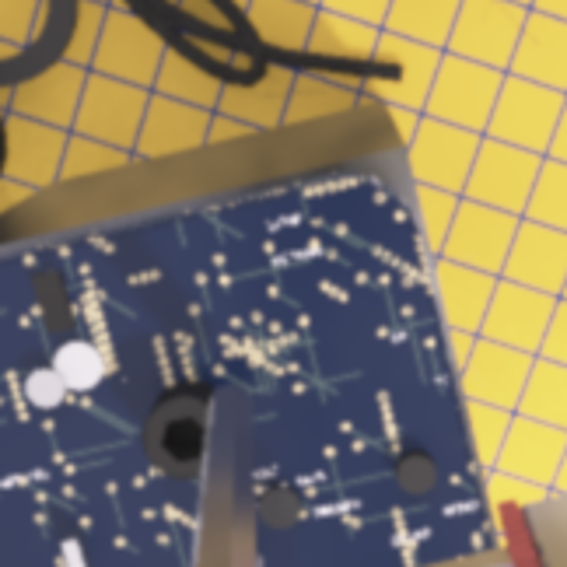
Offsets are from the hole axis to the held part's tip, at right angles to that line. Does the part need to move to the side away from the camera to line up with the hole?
Yes

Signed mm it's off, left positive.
-4.9 mm

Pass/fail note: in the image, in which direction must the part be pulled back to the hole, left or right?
Left

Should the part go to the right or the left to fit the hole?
It should go to the left.

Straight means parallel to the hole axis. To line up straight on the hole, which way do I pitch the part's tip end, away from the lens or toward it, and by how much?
Toward the lens, 2°

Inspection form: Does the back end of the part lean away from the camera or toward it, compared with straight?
The back end leans 2° toward the camera.

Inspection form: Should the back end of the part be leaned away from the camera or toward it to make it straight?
The back end should be leaned 2° away from the camera.

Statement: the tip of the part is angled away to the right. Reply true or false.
false

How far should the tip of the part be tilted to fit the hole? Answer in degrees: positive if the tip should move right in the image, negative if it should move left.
+4°

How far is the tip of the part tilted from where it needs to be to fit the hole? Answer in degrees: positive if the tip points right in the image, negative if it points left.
-4°
